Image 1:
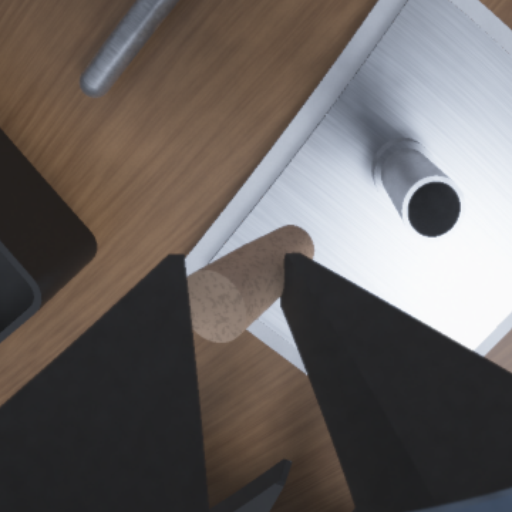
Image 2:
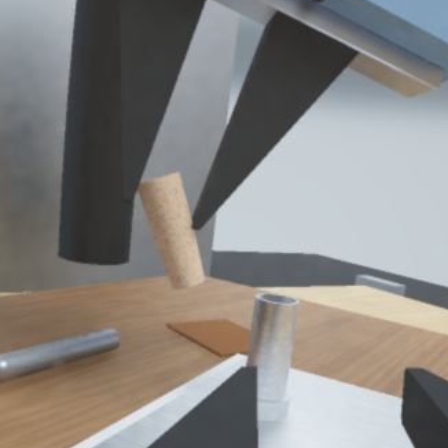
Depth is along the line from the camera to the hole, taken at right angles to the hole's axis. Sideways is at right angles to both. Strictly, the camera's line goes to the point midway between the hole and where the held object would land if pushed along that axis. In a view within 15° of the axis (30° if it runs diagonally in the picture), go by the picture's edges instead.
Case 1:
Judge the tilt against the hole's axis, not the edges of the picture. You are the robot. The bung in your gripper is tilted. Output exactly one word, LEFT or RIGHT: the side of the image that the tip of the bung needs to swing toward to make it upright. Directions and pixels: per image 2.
LEFT
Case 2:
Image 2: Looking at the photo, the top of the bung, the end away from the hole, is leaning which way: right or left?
left
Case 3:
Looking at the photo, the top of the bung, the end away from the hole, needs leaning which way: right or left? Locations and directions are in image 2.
right
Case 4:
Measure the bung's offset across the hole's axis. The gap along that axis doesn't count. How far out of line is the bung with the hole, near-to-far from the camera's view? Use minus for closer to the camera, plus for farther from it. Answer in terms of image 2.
-15.4 mm
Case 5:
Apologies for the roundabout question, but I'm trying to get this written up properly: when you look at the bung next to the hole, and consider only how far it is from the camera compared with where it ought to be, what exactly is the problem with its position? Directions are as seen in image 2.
It's too close to the camera
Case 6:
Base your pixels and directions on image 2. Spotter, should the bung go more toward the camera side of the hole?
No
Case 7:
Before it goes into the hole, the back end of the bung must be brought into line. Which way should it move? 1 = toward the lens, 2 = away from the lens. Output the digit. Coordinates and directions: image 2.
2
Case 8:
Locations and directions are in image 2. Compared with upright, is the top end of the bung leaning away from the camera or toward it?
toward
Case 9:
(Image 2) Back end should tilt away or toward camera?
away
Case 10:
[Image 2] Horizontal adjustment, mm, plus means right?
29.7 mm
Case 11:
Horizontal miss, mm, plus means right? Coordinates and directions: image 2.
-29.7 mm
